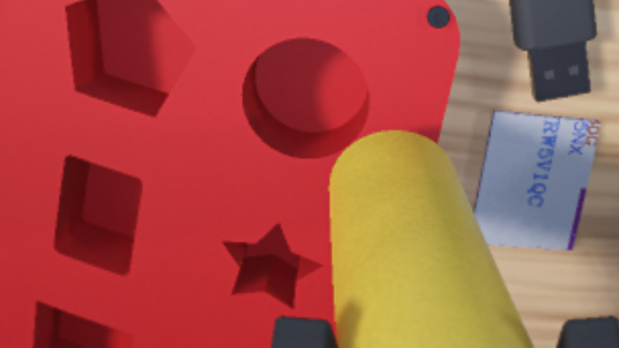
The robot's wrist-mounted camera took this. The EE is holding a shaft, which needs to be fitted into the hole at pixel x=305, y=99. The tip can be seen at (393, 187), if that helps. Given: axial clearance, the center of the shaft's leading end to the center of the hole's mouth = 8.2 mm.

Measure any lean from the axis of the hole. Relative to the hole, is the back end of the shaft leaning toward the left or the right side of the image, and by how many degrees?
Toward the right side, 3 degrees

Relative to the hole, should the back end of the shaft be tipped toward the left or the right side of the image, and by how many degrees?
Toward the left side, 3 degrees

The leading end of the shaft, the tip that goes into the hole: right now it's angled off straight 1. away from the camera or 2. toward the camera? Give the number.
2

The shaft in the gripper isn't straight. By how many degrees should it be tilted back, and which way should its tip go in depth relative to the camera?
5°, tip away from the camera

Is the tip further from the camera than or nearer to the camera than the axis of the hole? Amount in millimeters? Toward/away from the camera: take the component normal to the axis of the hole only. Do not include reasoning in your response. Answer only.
Further, 13.4 mm

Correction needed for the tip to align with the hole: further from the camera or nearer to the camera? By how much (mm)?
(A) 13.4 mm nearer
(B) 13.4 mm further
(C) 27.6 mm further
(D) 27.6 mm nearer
A
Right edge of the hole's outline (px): (369, 104)
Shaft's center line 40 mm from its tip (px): (423, 312)
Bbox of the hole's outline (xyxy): [241, 38, 369, 158]
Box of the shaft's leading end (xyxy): [329, 130, 456, 239]
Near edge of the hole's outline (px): (308, 38)
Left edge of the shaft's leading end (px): (329, 184)
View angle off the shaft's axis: 27°
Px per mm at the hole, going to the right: 5.4
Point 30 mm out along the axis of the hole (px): (290, 148)
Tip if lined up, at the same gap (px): (302, 110)
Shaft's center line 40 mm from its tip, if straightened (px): (407, 290)
